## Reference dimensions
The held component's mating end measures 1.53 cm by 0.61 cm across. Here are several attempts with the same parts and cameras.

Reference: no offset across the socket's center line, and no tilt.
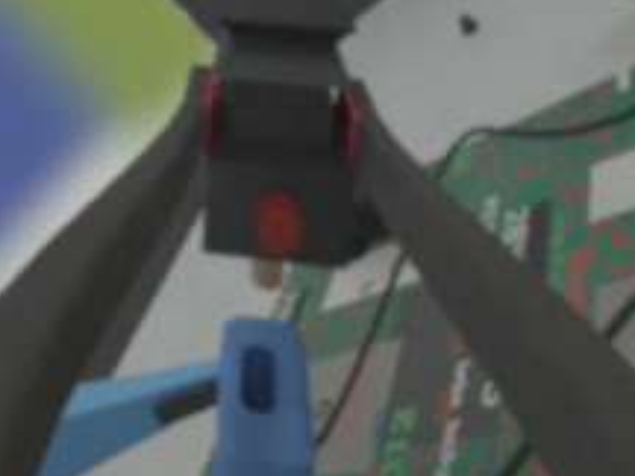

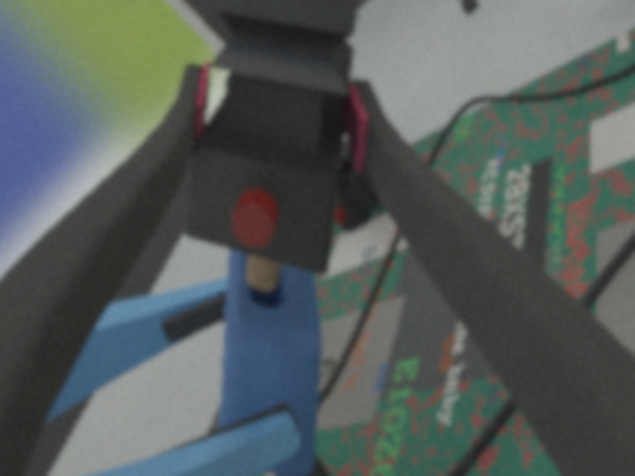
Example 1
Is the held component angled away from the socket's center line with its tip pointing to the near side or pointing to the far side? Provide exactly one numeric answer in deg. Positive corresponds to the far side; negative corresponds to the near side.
0
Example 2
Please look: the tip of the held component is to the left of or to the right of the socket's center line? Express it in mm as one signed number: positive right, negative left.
-0.2
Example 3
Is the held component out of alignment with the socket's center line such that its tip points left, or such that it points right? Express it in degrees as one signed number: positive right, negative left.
-2
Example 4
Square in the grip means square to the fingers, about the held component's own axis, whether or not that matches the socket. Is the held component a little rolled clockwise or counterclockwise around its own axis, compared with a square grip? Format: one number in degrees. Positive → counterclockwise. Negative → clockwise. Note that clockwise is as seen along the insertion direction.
-11
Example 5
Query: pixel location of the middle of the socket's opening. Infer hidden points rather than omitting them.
(266, 277)
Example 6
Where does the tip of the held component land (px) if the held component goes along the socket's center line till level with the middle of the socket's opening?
(264, 289)
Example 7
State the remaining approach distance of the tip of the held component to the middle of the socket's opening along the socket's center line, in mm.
5.0 mm

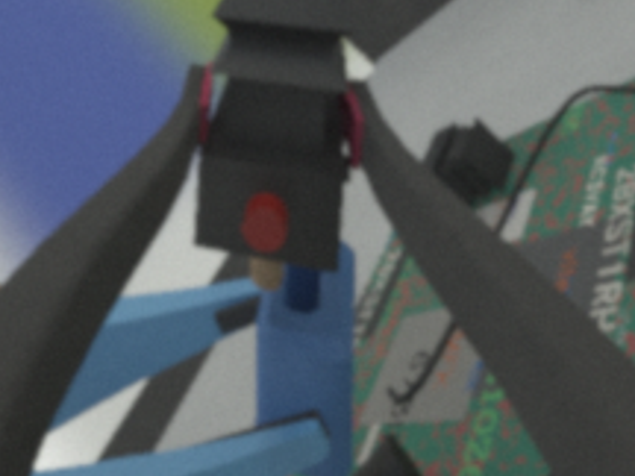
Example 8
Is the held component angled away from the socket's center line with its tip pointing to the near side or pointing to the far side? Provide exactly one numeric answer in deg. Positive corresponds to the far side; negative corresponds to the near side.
-2
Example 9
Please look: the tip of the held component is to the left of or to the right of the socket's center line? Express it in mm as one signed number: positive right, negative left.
-6.9
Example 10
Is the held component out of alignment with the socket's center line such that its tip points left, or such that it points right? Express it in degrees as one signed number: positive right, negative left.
-3
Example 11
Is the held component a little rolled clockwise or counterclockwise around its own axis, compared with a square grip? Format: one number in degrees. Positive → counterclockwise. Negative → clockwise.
-6
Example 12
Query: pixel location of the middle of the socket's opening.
(303, 280)
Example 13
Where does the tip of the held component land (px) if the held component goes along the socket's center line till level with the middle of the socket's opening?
(268, 289)
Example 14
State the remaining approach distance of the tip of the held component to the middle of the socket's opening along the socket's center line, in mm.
5.1 mm

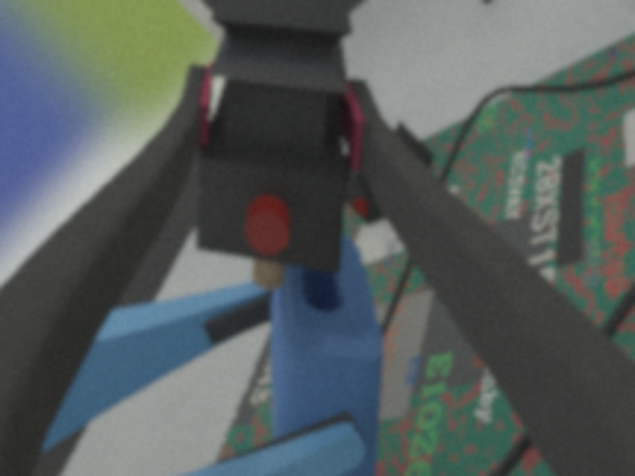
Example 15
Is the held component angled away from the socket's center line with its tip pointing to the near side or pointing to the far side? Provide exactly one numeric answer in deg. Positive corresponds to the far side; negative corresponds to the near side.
1
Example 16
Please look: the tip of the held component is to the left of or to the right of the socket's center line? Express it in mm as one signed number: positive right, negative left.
-10.0
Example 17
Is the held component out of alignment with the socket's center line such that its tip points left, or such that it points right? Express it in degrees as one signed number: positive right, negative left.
0
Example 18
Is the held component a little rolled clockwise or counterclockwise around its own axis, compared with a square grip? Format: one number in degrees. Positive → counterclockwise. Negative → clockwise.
-5
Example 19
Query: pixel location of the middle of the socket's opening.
(319, 279)
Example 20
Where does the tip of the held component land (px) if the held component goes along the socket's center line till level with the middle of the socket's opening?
(268, 268)
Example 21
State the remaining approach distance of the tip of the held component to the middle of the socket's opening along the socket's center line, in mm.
0.9 mm

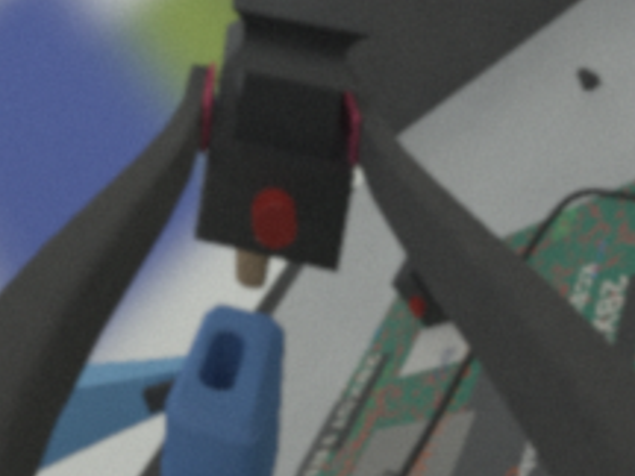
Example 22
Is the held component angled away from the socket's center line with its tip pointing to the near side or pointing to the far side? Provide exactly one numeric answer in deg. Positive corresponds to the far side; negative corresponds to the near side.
2
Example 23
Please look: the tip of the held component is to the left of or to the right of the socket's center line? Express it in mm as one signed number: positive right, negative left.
4.0
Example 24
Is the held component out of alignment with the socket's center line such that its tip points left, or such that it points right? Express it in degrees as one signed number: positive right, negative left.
-6
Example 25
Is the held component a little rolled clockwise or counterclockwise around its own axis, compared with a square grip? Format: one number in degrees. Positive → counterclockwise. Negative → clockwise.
0
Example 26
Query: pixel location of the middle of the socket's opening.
(224, 356)
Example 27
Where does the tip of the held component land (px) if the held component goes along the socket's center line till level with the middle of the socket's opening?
(244, 361)
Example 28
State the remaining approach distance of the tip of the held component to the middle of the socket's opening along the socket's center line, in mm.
18.8 mm
